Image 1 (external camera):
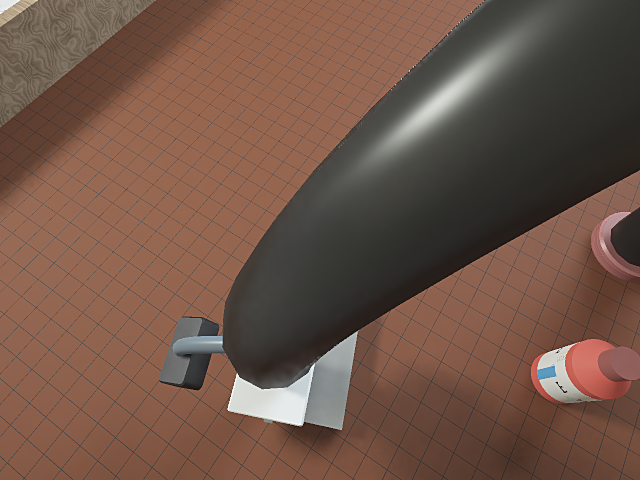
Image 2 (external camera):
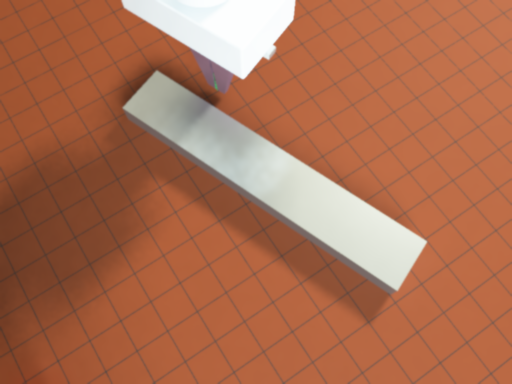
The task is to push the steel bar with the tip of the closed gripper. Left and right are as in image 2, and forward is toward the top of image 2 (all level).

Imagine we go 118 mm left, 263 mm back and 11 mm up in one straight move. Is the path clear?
No.
